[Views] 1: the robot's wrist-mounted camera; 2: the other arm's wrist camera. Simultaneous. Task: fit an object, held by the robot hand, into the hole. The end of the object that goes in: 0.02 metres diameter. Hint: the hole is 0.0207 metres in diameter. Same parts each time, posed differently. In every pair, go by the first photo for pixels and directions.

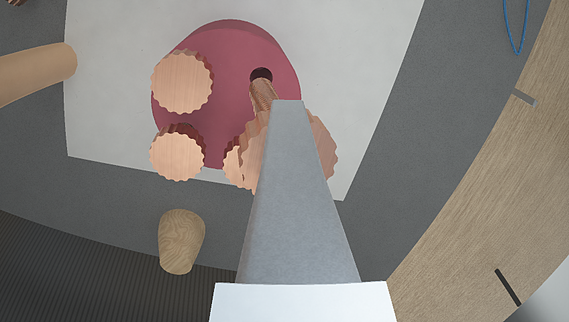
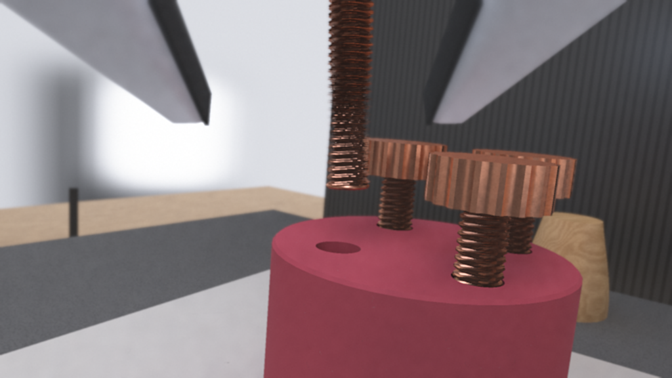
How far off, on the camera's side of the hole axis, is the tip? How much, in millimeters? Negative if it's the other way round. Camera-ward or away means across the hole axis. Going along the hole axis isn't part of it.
-0.4
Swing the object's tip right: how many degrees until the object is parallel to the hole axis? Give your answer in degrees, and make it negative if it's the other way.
3.8
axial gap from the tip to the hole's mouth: 27.7 mm

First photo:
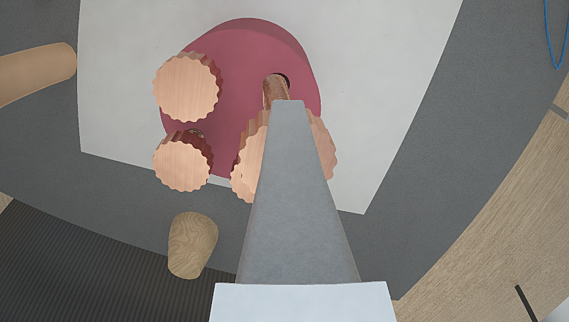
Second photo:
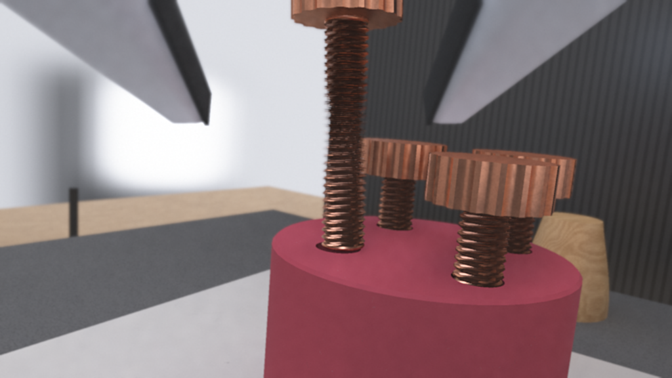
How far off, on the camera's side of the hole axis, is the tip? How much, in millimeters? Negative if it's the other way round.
0.0
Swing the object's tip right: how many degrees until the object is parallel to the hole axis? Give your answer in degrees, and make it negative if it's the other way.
4.2
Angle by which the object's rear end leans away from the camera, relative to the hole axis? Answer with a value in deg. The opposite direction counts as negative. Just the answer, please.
0.4
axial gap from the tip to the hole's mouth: 0.8 mm
